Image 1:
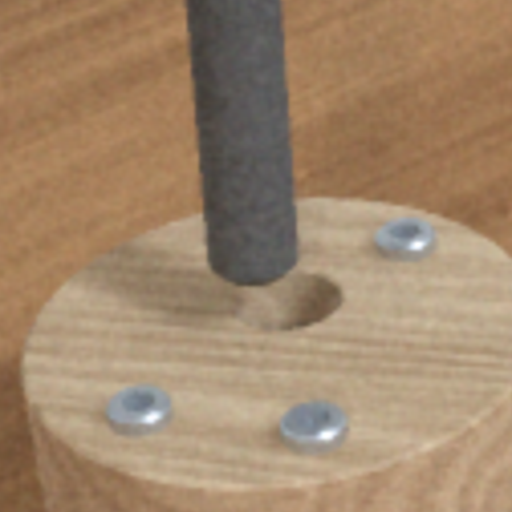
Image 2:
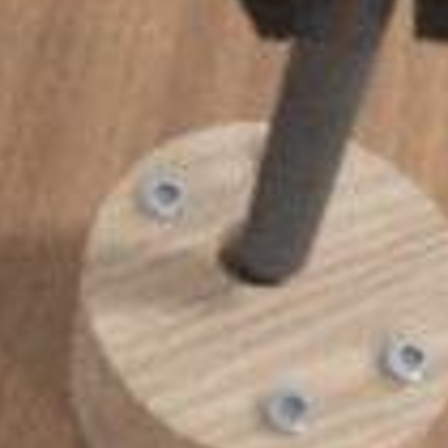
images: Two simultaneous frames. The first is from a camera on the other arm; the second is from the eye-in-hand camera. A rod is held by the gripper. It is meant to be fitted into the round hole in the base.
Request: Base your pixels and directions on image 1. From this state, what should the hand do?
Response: Tilt the rod's rear end 3° left and 3° toward the camera, pivoting on its leading end. Shift the rod 3.0 mm right and 3.6 mm away from the camera. Then guide it straight in.
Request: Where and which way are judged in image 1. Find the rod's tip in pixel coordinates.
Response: (254, 271)
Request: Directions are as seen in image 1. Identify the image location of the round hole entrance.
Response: (286, 298)
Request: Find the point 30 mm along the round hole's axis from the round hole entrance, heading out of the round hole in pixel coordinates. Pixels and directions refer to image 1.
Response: (255, 53)
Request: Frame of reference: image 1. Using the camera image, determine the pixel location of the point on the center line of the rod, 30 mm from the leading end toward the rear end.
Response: (234, 11)
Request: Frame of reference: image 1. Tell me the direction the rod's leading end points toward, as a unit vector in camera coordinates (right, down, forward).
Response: [0.08, 0.90, 0.42]
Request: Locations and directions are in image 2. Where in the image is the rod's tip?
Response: (272, 256)
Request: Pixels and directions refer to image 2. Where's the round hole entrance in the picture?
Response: (258, 250)
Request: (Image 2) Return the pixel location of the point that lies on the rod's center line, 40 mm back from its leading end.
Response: (334, 49)
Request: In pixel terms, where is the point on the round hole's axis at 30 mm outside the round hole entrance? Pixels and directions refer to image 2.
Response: (302, 122)
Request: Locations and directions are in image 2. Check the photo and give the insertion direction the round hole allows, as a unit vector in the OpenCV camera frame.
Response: [-0.22, 0.42, 0.88]
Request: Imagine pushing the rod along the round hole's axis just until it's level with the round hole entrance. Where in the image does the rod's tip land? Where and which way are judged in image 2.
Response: (264, 279)
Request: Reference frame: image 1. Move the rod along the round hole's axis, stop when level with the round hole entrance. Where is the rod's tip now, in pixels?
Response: (260, 320)
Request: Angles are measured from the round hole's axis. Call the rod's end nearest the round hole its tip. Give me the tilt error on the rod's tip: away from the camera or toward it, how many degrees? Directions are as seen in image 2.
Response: Toward the camera, 4°
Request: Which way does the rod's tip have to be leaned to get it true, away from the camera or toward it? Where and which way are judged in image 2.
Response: Away
